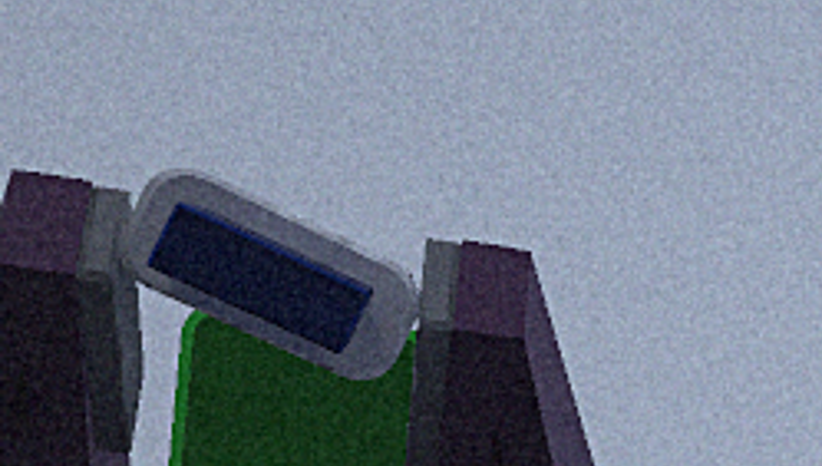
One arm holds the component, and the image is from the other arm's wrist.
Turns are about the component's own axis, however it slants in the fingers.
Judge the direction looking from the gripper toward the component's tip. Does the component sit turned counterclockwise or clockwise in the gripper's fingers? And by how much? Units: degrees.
18.8 deg counterclockwise

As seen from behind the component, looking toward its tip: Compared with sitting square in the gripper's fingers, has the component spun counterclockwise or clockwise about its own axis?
counterclockwise
